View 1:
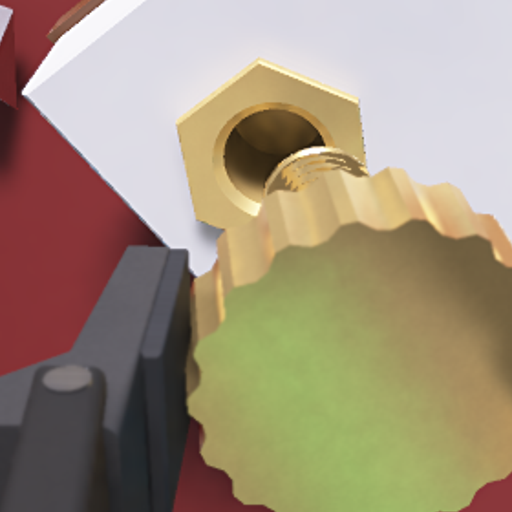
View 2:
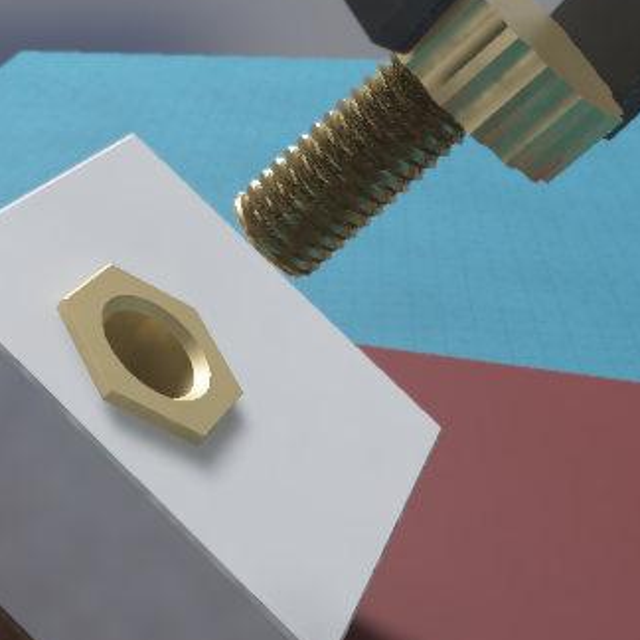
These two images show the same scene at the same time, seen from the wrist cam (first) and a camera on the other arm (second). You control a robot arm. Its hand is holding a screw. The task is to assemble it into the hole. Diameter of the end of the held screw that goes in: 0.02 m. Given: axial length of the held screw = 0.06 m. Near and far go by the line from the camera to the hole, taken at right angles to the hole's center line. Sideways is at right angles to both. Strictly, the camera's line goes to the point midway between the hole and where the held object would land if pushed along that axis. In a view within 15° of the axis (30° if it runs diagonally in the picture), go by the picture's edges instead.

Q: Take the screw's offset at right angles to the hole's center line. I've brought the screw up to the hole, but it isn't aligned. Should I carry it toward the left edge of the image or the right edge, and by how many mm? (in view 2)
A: The left edge, 1.8 mm
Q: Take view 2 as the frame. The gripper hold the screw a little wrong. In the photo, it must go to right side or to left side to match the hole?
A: Left side
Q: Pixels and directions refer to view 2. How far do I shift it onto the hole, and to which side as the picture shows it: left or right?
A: 1.8 mm to the left
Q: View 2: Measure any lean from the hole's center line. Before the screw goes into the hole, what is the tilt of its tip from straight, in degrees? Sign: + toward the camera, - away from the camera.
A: +4°
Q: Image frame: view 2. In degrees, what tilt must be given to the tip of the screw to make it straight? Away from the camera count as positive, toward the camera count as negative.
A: +4°
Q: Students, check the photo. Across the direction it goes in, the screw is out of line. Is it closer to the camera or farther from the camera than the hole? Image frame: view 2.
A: Farther
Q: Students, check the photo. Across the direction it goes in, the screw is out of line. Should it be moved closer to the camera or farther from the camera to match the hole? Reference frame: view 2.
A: Closer
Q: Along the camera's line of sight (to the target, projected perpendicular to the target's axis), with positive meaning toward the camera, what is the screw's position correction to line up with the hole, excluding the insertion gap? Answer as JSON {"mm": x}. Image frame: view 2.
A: {"mm": 9.0}
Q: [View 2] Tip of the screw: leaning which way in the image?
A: Left
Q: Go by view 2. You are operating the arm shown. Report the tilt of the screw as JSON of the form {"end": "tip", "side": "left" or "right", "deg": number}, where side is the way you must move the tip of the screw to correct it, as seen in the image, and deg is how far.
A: {"end": "tip", "side": "right", "deg": 5}
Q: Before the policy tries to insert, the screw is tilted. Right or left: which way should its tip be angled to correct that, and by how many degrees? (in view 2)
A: Right, 5 degrees
